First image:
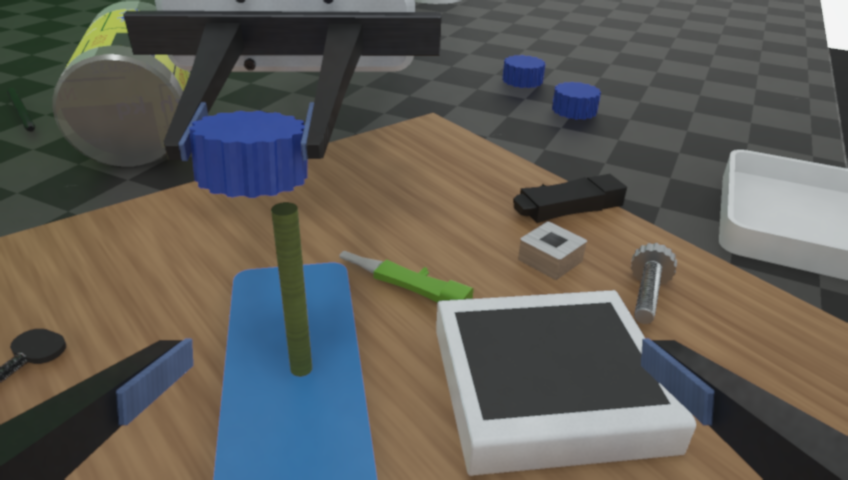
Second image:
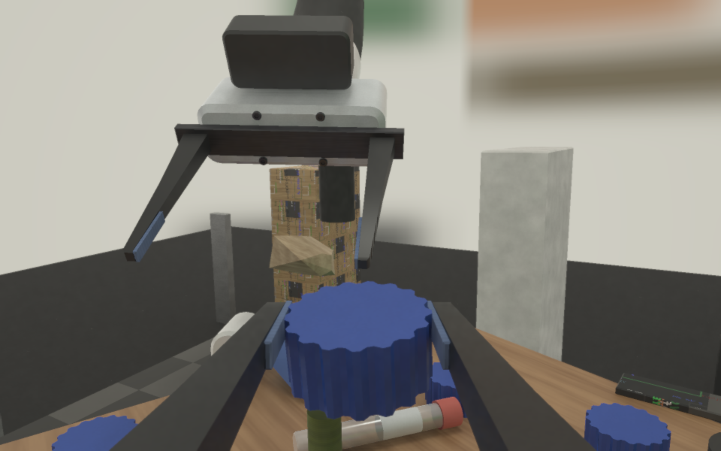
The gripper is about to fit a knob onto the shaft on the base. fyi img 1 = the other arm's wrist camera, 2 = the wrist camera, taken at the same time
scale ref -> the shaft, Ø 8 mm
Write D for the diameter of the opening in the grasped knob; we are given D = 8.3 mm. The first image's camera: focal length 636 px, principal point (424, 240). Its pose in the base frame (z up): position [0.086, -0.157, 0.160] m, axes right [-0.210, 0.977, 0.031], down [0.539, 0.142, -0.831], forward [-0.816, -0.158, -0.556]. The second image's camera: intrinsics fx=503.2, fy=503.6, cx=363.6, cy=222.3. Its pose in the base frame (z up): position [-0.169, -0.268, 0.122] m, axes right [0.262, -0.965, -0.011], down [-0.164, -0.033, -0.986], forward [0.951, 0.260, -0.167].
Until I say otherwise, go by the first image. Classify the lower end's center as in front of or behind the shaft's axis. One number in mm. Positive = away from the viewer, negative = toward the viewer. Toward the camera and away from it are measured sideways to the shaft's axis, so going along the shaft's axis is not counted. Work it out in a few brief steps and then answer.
The first image: lower end at (252, 177), shaft at (284, 208)
The second image: lower end at (360, 373), shaft at (324, 410)
Let g be the gap along the axis, d the offset away from the first image's camera, and s the offset to the right in the first image
s ≈ -8.2 mm
In the first image it looks 10.2 mm out along the axis: 0.86 g + 0.51 d + 0.01 s = 10.2
In the second image it looks 7.4 mm out along the axis: 0.87 g - 0.5 d - 0.06 s = 7.4
Solving: g = 9.9 mm, d = 3.4 mm
=> 3.4

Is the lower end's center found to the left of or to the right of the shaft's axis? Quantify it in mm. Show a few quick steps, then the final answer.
Lower end at (252, 177), shaft at (284, 208)
Gap along the axis ≈ 9.9 mm
Pushed straight on, it lands at (256, 205)
Its miss has a component of 27.7 px to the left
Scale that way ≈ 3.39 px/mm
Offset = 27.7 / 3.39 = 8.2 mm
=> 8.2 mm left

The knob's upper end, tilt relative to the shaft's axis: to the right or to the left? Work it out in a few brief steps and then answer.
Lower end at (252, 177)
10 mm back along its center line: (250, 144)
If it were straight, that would be at (248, 146)
The difference has a component of 2.2 px to the right
At about 3.59 px/mm, that's 2.2 / 3.59 = 0.6 mm
Its upper end leans asin(0.6 / 10) = 3° that way, so its lower end points to the left
=> Right

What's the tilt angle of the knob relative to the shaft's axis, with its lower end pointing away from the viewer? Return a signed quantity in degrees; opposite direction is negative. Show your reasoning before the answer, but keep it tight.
Lower end at (252, 177)
10 mm back along its center line: (250, 144)
If it were straight, that would be at (248, 146)
The difference has a component of 1.8 px away from the viewer
At about 1.49 px/mm, that's 1.8 / 1.49 = 1.2 mm
Its upper end leans asin(1.2 / 10) = 7° that way, so its lower end points toward the viewer
=> -7
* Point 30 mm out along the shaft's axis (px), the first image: (274, 115)
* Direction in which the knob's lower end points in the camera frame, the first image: [-0.06, 0.90, 0.44]
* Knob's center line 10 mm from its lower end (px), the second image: (358, 334)
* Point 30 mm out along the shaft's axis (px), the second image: (320, 286)
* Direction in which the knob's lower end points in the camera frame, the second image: [0.05, 0.95, 0.30]
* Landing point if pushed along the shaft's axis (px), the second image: (361, 413)

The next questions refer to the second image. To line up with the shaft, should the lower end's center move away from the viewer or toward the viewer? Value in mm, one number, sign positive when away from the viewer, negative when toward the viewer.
2.1

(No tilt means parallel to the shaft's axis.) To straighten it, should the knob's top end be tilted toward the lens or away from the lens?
Away from the lens, 7 degrees.

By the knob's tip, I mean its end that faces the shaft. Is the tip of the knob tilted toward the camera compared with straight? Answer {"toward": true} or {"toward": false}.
{"toward": false}
